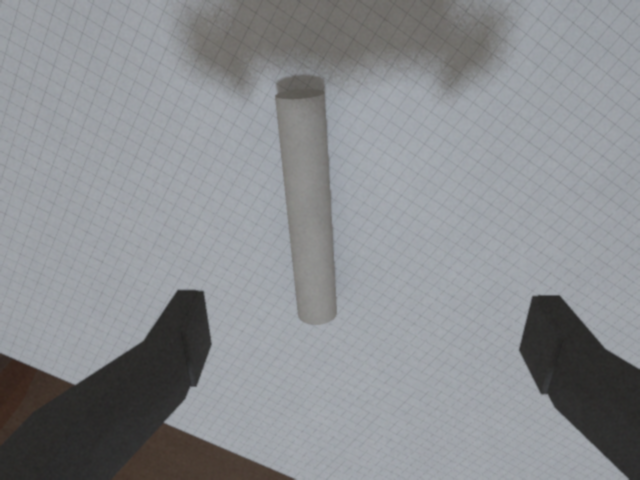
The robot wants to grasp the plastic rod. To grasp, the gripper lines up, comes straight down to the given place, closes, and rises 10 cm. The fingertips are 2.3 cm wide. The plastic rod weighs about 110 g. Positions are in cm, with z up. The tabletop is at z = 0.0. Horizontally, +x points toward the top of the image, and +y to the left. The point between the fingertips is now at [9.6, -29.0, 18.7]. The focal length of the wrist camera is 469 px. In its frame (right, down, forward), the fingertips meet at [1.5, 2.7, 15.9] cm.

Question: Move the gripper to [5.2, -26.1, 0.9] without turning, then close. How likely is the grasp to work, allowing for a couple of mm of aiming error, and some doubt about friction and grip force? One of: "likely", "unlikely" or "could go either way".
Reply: likely

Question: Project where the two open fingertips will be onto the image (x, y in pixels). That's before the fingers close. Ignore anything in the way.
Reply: [235, 214] and [384, 216]

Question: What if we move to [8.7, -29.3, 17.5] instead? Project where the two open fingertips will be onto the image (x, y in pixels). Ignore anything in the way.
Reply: [225, 317] and [515, 322]

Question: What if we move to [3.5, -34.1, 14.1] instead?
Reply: [349, 363] and [572, 368]

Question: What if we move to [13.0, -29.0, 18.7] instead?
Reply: [196, 229] and [547, 232]

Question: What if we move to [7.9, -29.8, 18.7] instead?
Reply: [234, 355] and [536, 361]

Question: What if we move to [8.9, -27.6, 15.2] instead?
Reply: [195, 280] and [455, 284]

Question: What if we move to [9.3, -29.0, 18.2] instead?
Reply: [212, 317] and [518, 322]

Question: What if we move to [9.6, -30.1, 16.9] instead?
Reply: [247, 289] and [535, 293]

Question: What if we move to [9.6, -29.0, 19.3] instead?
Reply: [203, 329] and [531, 335]
